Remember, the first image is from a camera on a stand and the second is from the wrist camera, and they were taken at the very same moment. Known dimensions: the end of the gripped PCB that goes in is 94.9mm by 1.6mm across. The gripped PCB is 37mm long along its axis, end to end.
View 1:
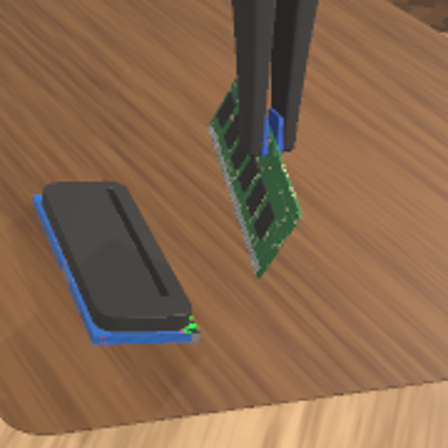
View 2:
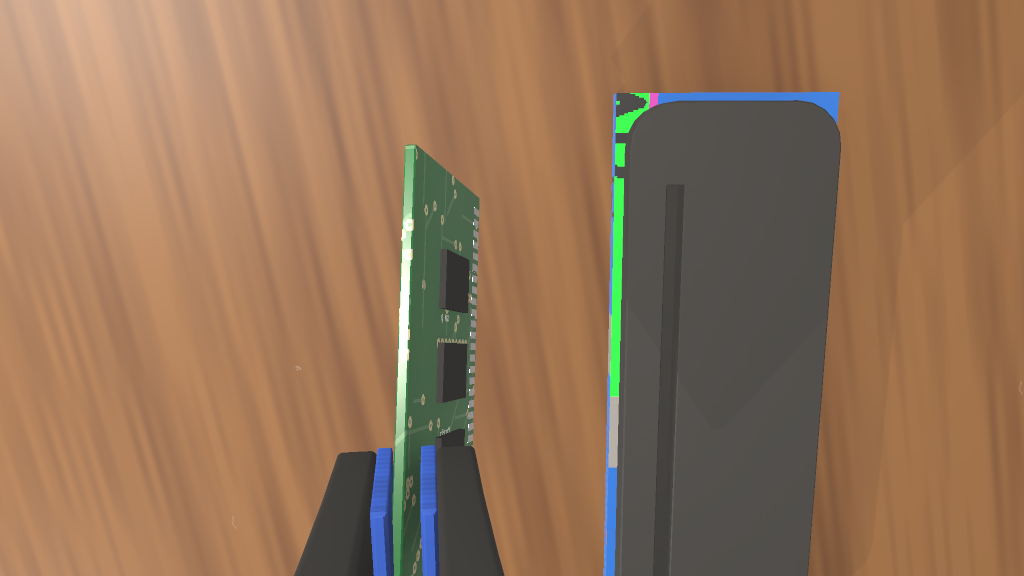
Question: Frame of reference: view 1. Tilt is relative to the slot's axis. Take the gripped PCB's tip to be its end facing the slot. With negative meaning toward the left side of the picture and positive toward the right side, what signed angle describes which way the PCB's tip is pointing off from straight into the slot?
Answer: -16°
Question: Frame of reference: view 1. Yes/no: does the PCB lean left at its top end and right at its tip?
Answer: no
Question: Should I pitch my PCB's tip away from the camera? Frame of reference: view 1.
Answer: No.
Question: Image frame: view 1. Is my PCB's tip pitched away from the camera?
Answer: Yes.
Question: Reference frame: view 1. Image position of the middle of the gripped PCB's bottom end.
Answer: (232, 199)
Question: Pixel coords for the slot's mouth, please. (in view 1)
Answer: (135, 238)
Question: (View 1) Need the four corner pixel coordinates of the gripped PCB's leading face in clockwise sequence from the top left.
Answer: (208, 130), (211, 131), (258, 274), (255, 274)
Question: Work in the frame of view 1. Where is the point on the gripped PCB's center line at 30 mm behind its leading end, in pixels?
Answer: (264, 147)
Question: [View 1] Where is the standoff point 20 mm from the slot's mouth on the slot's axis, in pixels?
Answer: (142, 198)
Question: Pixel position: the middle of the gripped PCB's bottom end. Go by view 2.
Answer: (468, 462)
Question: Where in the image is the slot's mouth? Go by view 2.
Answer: (667, 426)
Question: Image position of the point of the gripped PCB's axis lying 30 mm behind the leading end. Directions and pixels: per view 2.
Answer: (414, 493)
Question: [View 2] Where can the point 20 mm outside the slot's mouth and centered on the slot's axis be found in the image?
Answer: (690, 468)
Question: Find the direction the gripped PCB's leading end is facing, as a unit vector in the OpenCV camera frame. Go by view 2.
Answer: [0.19, 0.08, 0.98]
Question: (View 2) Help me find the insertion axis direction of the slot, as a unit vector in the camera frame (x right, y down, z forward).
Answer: [0.00, -0.19, 0.98]
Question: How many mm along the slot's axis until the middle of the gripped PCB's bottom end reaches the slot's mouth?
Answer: 18.6 mm
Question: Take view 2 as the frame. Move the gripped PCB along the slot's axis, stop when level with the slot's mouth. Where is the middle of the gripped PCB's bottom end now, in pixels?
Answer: (473, 424)
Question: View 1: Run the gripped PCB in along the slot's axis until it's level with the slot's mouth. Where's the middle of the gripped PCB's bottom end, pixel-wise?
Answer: (224, 237)
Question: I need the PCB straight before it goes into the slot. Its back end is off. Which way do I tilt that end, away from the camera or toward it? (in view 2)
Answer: Away from the camera.
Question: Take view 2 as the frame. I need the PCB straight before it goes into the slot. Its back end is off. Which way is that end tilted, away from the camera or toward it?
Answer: Toward the camera.
